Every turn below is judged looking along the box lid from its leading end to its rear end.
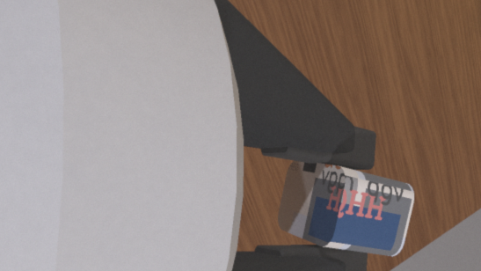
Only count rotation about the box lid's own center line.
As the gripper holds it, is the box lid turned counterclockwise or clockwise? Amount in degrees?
Counterclockwise, 7 degrees
